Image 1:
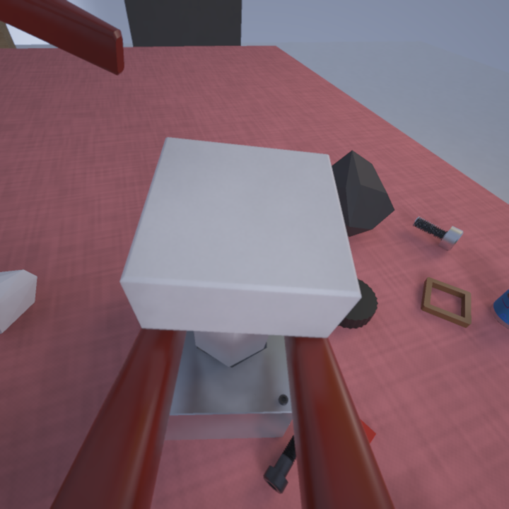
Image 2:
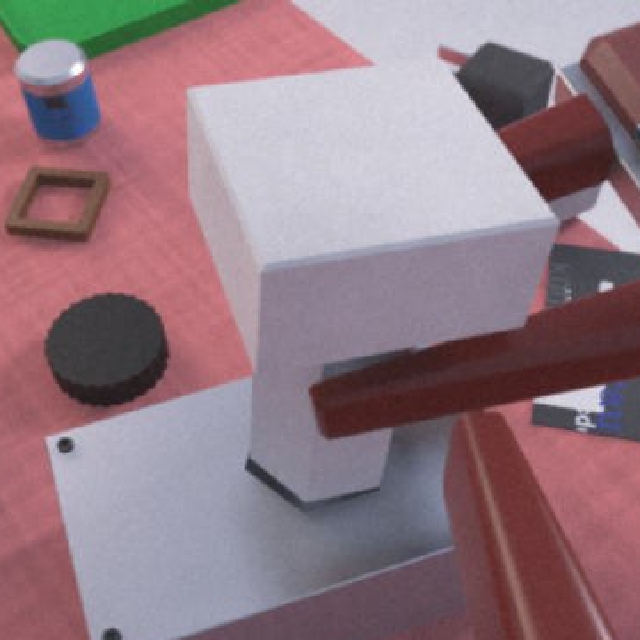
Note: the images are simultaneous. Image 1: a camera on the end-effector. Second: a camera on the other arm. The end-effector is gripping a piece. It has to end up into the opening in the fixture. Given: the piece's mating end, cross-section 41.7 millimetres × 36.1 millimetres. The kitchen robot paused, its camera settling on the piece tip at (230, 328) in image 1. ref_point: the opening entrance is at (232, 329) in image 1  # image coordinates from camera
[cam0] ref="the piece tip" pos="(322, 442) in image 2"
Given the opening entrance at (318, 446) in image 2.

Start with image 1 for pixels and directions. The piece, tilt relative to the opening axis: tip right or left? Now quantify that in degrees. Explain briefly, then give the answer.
Tip at (230, 328)
50 mm back along its center line: (237, 281)
If it were straight, that would be at (231, 269)
The difference has a component of 5.7 px right
At about 2.36 px/mm, that's 5.7 / 2.36 = 2.4 mm
Its top leans asin(2.4 / 50) = 3° that way, so its tip points left
Final answer: Left, 3°
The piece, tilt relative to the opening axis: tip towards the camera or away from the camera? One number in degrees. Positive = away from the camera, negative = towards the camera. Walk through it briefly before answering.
Tip at (230, 328)
50 mm back along its center line: (237, 281)
If it were straight, that would be at (231, 269)
The difference has a component of 11.3 px towards the camera
At about 1.82 px/mm, that's 11.3 / 1.82 = 6.2 mm
Its top leans asin(6.2 / 50) = 7° that way, so its tip points away from the camera
Final answer: +7
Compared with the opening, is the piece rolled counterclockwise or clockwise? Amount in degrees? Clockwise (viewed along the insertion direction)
Clockwise, 2°
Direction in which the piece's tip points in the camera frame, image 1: [-0.11, 0.58, 0.80]
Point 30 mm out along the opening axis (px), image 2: (316, 382)
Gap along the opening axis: 2.7 mm
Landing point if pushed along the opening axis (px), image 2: (322, 447)
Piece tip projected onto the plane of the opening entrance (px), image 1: (230, 330)
